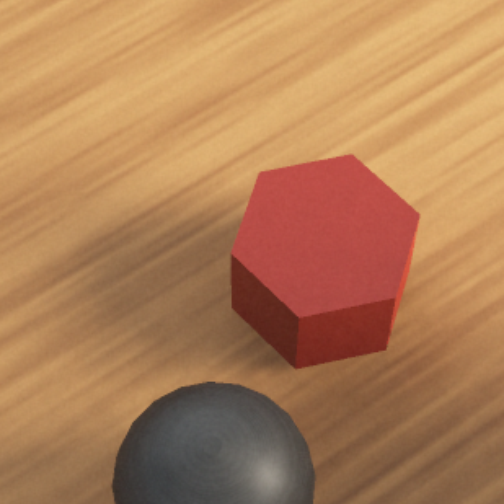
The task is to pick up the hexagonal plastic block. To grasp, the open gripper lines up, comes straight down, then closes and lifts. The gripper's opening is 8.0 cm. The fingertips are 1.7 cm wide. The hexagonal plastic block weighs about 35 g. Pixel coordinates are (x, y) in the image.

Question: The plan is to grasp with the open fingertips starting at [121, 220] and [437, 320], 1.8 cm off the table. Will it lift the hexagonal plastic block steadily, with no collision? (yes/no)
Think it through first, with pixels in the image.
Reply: Way in: clear.
The fingers overlap it by 1.0 cm from their tips.
Width at the pads: 3.9 cm
Once gripped, the pads press on it head-on.
Weight: about 35 g
Center of mass: [323, 262], 0.8 cm horizontally from the middle of where it's gripped
The pads can hold that.
Answer: yes
